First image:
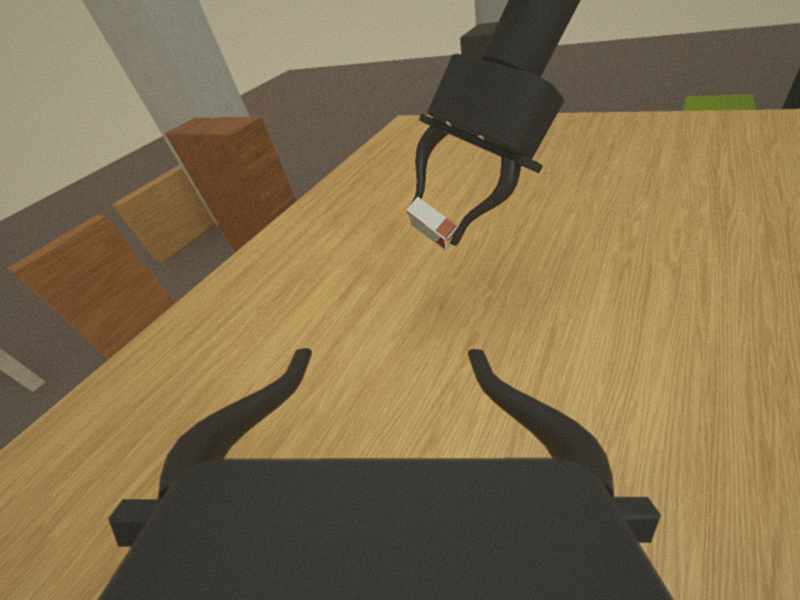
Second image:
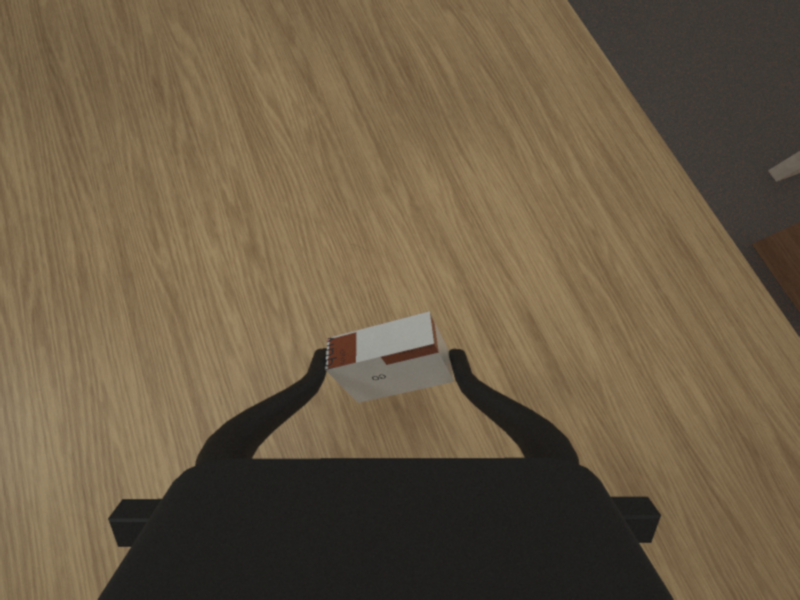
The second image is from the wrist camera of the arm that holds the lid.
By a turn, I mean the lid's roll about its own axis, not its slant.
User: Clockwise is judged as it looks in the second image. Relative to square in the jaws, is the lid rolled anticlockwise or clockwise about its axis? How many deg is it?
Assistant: 21° anticlockwise
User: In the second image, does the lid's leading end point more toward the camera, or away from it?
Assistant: Away
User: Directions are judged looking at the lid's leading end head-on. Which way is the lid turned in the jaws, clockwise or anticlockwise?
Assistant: Clockwise
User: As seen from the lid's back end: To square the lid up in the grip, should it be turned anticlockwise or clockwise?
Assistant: Clockwise
